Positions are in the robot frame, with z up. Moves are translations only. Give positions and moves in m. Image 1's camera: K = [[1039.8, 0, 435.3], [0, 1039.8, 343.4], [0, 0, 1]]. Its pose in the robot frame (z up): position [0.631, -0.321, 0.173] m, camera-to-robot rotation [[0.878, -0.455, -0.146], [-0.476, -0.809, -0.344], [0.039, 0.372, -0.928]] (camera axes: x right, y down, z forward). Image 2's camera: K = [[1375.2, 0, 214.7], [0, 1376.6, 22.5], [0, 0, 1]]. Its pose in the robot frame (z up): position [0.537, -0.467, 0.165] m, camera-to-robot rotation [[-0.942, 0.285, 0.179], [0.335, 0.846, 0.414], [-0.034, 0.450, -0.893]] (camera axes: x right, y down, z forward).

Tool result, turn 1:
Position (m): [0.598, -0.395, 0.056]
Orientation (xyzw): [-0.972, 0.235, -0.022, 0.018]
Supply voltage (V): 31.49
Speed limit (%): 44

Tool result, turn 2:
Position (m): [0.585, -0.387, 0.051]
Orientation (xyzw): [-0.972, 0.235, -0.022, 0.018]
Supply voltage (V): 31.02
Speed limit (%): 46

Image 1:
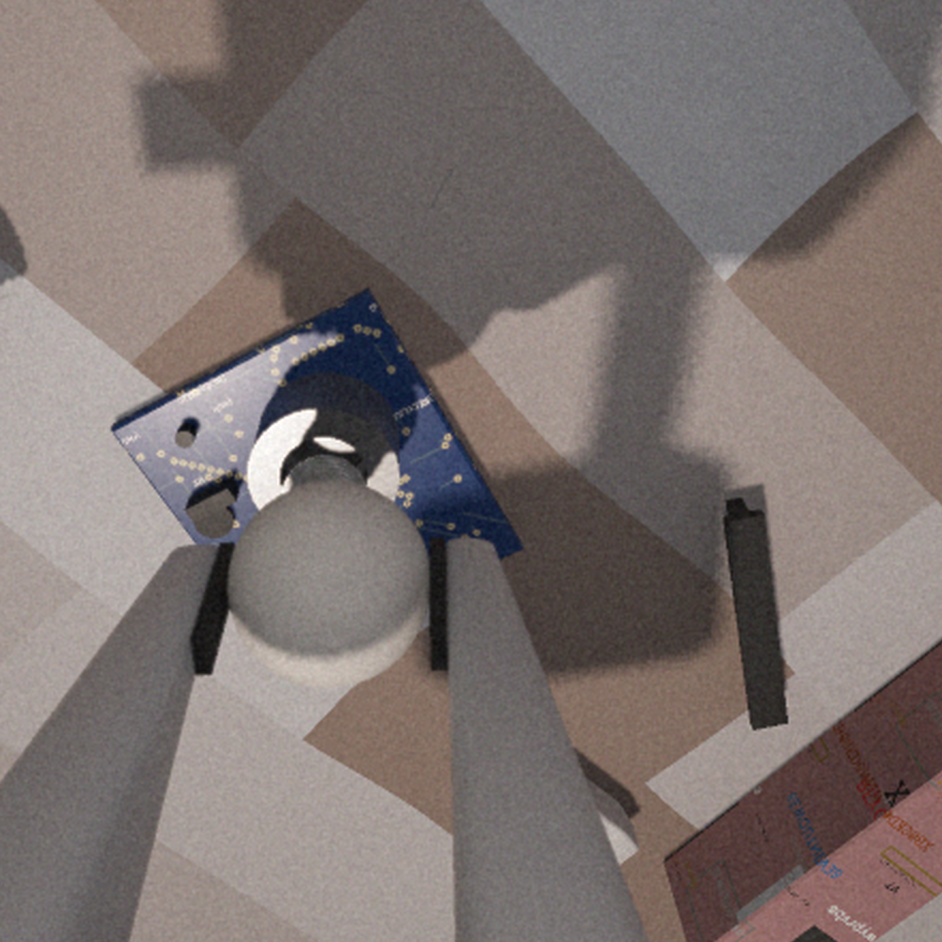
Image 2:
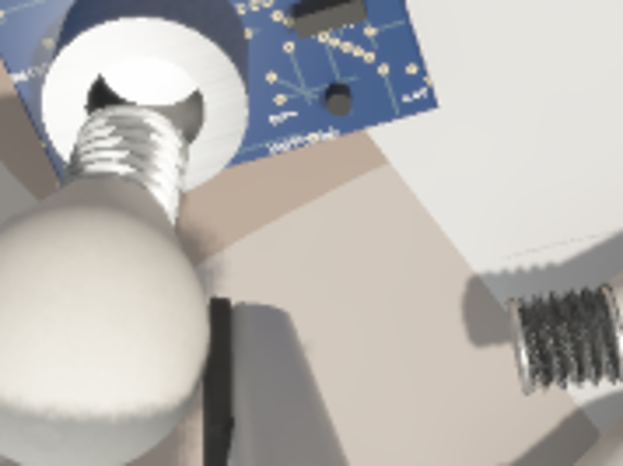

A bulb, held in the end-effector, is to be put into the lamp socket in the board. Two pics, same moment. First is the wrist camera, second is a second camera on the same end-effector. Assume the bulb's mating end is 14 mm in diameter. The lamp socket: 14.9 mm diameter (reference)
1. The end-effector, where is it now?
[0.585, -0.387, 0.051]

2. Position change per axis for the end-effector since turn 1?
[-0.013, 0.008, -0.005]

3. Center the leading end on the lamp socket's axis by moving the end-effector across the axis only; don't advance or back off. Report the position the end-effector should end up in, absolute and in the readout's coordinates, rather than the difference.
[0.584, -0.388, 0.051]
